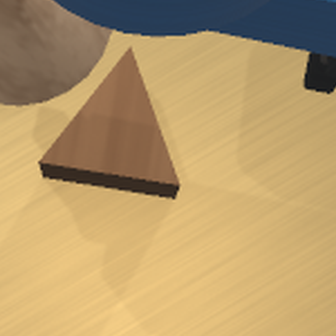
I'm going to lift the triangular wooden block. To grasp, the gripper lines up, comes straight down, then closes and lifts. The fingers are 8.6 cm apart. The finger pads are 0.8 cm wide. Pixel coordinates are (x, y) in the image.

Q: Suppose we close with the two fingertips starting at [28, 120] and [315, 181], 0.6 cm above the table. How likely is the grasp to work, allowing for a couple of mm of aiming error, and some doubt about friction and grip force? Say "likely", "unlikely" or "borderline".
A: borderline
